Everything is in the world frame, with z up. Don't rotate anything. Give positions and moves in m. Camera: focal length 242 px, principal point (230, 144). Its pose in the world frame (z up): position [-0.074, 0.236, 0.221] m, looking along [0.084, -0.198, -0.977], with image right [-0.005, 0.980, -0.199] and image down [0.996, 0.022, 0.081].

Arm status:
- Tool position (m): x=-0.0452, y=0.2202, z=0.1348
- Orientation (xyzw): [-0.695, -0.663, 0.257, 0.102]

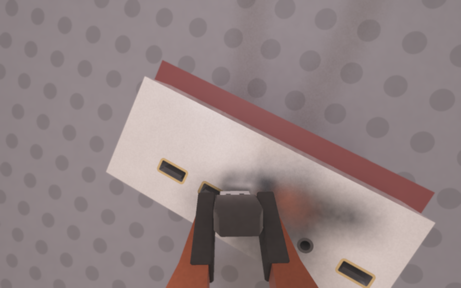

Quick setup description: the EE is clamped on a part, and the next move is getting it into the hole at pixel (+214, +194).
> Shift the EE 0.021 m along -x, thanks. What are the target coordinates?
x=-0.0662, y=0.2202, z=0.1348
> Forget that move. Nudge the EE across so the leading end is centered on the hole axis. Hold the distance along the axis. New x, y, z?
x=-0.0443, y=0.2103, z=0.1348
